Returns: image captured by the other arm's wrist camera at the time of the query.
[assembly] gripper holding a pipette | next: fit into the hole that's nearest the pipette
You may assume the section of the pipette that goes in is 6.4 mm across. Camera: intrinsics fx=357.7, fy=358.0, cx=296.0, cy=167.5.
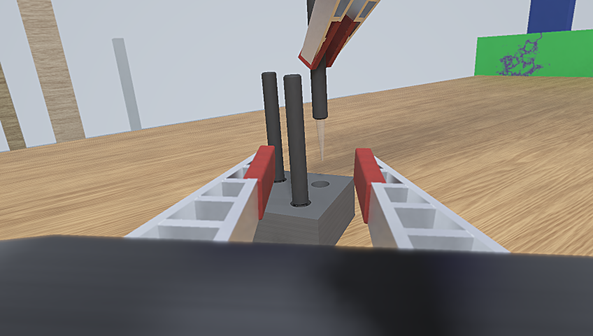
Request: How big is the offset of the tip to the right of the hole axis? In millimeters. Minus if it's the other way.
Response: 2.0

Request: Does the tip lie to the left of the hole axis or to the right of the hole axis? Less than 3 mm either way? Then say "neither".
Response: neither

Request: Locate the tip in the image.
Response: [322, 160]

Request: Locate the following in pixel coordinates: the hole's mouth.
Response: [320, 184]

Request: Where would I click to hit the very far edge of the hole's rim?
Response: [320, 180]

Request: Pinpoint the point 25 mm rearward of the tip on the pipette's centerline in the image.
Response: [320, 123]

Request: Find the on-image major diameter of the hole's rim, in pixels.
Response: 18 px

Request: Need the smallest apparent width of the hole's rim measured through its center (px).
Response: 7 px

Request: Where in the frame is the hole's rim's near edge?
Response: [320, 187]

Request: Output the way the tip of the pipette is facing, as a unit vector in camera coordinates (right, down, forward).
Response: [0.07, 0.95, 0.31]

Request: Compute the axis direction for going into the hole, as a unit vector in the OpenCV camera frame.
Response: [0.07, 0.95, 0.31]

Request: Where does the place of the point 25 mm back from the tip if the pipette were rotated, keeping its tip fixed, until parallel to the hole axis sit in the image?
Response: [320, 123]

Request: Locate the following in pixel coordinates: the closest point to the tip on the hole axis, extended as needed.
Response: [319, 161]

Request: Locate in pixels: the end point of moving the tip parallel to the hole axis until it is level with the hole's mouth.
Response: [323, 183]

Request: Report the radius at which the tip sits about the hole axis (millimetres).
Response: 2.3 mm
